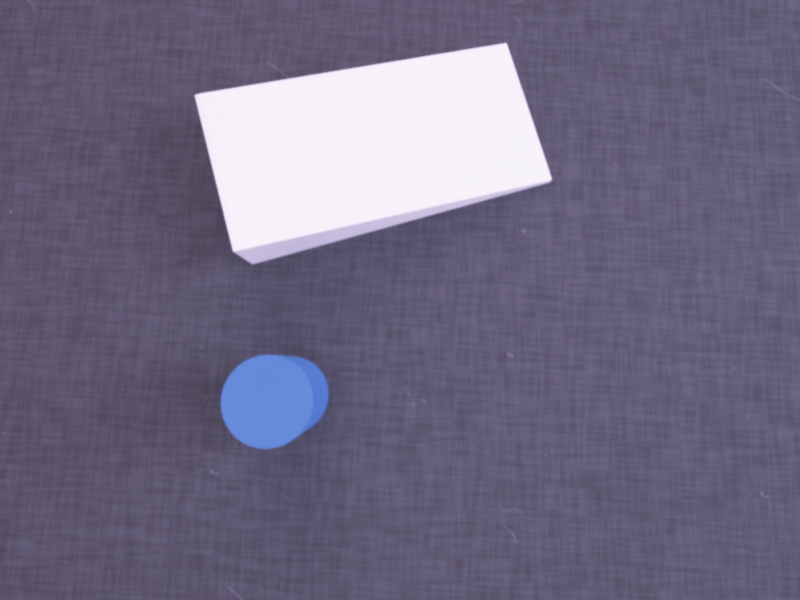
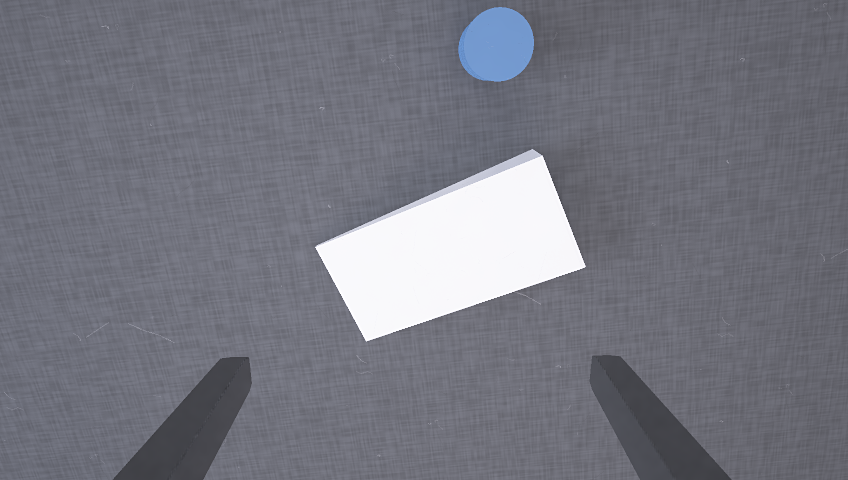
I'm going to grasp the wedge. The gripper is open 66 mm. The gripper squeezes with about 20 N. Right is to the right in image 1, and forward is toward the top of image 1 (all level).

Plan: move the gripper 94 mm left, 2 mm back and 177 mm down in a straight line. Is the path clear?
No.
